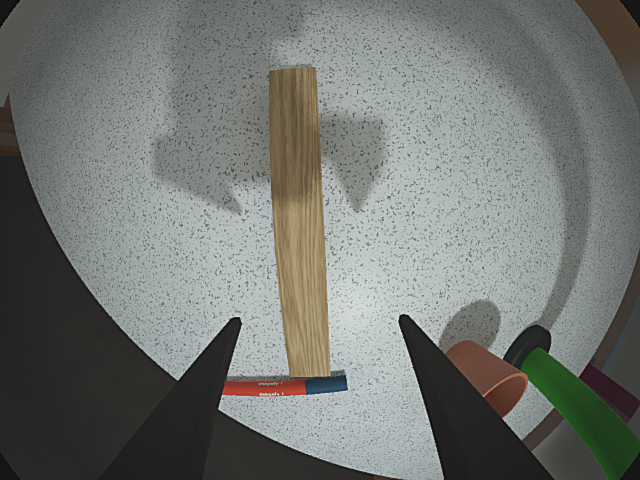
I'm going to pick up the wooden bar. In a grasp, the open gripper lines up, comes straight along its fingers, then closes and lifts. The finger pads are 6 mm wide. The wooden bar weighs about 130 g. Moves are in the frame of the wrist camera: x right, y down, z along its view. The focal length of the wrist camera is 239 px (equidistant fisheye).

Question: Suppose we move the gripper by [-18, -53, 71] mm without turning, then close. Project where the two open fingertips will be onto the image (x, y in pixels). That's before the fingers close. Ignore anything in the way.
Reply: [246, 222] and [346, 220]

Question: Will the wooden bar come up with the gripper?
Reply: Yes.

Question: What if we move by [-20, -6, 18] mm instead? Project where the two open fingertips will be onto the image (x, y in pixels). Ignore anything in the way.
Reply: [218, 297] and [354, 298]

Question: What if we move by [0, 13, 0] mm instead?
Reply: [243, 344] and [396, 341]

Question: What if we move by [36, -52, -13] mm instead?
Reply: [313, 209] and [477, 211]
